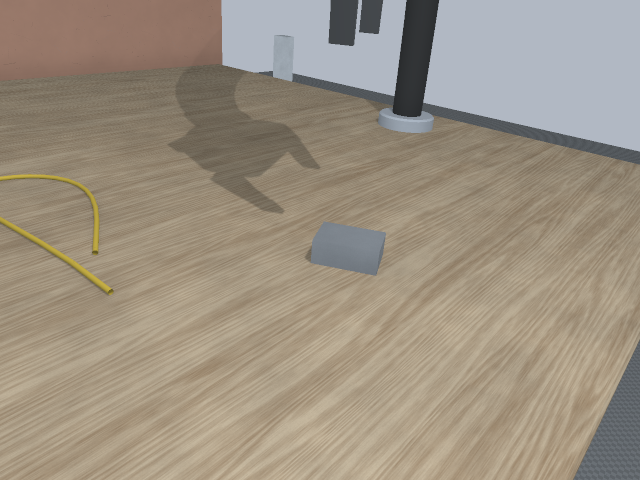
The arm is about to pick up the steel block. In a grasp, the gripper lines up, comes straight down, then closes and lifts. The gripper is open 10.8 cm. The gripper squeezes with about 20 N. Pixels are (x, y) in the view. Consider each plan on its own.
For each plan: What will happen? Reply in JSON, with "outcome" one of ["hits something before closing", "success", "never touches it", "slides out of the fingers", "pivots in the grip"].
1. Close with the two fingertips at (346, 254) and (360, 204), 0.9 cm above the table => {"outcome": "hits something before closing"}
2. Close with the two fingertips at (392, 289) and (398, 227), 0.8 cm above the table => {"outcome": "never touches it"}
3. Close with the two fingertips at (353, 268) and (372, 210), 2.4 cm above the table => {"outcome": "never touches it"}
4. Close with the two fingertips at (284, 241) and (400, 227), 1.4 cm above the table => {"outcome": "slides out of the fingers"}
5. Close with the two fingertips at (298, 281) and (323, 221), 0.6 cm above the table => {"outcome": "success"}
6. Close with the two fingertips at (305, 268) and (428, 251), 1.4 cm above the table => {"outcome": "slides out of the fingers"}
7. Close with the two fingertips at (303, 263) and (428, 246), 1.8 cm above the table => {"outcome": "slides out of the fingers"}
